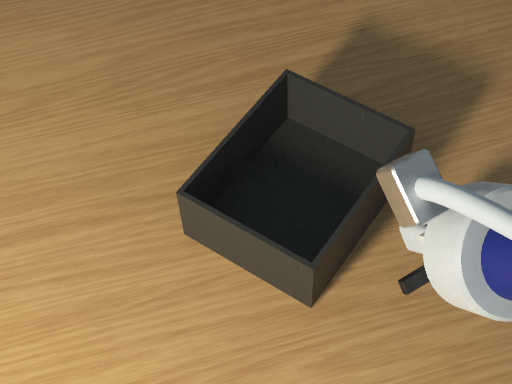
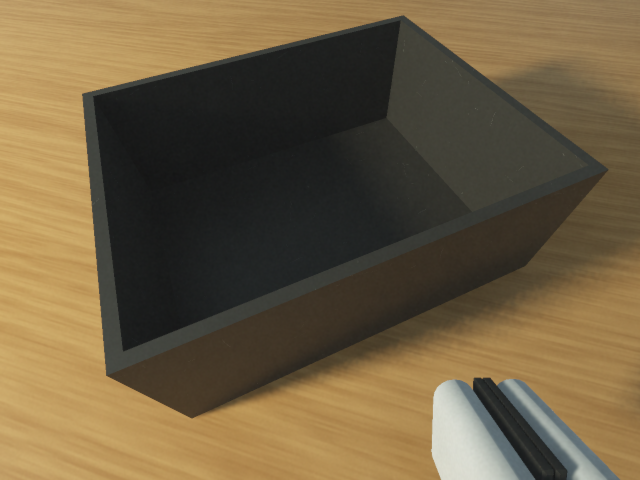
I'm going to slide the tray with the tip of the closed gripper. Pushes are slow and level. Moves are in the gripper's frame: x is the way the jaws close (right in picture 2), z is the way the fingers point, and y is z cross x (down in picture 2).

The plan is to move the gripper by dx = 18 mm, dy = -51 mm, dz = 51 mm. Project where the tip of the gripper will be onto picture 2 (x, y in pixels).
(475, 191)

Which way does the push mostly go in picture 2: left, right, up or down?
up

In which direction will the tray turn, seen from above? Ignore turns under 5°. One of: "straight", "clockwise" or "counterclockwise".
counterclockwise

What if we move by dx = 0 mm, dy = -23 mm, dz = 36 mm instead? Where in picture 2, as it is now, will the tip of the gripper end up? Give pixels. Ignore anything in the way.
(435, 281)

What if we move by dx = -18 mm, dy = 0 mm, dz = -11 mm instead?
(414, 459)
